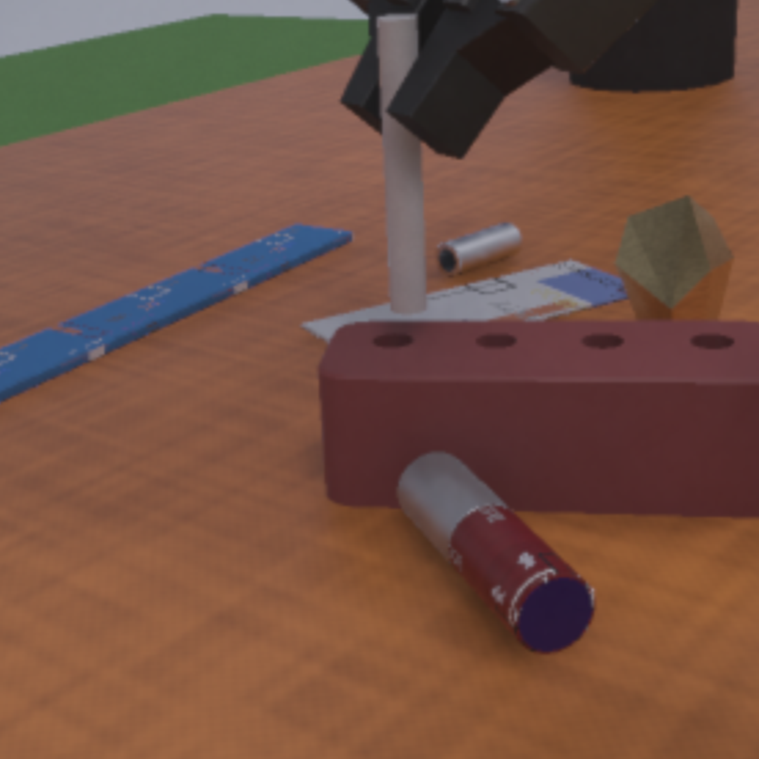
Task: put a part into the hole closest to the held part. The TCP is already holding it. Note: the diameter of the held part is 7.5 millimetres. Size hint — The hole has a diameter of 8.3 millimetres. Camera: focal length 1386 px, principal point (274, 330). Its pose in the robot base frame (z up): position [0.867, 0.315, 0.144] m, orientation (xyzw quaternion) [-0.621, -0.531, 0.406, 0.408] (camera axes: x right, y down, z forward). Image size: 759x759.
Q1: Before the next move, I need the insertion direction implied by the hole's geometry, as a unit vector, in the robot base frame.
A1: [0.00, 0.00, -1.00]
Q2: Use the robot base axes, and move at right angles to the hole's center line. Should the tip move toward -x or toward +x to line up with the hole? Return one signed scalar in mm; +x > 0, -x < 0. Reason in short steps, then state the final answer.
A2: Move to the right ≈ -3.4 mm, along [0.18, 0.98, 0.00]
Move away from the viewer ≈ -2.7 mm, along [-0.98, 0.18, 0.00]
x: -3.4 × 0.18 + -2.7 × -0.98 = 2.0 mm
Answer: +2.0
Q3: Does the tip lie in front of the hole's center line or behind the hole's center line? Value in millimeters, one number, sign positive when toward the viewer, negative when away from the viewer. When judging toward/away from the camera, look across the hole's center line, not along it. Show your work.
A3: Tip at (408, 308), hole at (393, 340)
Gap along the axis ≈ 5.8 mm
Pushed straight in, it lands at (409, 335)
Its miss has a component of 4.5 px away from the viewer
Scale that way ≈ 1.71 px/mm
Offset = 4.5 / 1.71 = 2.6 mm
Answer: -2.6
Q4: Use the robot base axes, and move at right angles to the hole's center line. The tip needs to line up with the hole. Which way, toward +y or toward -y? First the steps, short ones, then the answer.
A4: Move to the right ≈ -3.4 mm, along [0.18, 0.98, 0.00]
Move away from the viewer ≈ -2.7 mm, along [-0.98, 0.18, 0.00]
y: -3.4 × 0.98 + -2.7 × 0.18 = -3.8 mm
Answer: -y
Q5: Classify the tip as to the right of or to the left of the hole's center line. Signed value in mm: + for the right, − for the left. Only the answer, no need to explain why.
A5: +3.4
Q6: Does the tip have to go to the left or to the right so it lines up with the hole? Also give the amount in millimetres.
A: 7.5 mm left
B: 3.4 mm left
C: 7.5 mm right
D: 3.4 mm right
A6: B
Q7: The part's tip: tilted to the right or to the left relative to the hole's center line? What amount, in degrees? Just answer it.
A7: 0 deg
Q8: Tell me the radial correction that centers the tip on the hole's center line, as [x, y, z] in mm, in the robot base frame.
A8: [2.0, -3.8, 0.0]
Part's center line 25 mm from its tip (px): (403, 188)
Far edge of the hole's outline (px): (393, 333)
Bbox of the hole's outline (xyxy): [372, 333, 413, 347]
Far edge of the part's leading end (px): (408, 302)
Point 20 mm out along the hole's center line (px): (388, 245)
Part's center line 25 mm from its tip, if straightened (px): (403, 188)
